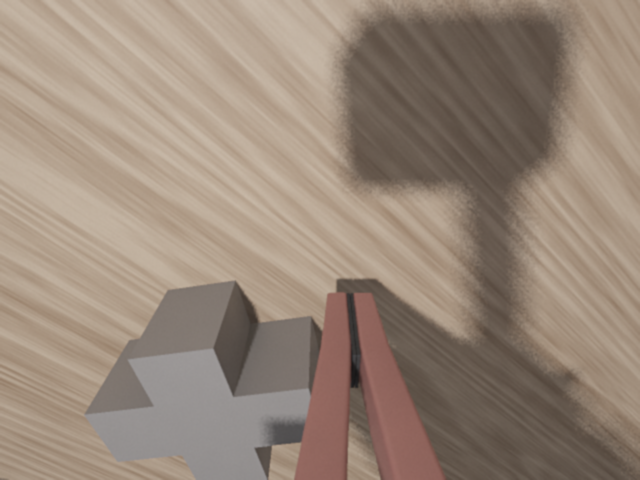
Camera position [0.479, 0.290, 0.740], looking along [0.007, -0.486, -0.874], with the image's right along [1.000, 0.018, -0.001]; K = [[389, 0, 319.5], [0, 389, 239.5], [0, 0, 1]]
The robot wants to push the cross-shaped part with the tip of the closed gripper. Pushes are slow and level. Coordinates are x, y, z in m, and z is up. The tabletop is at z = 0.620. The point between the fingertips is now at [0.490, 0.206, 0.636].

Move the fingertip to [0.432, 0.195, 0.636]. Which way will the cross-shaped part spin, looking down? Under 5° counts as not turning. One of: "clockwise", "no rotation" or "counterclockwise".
counterclockwise
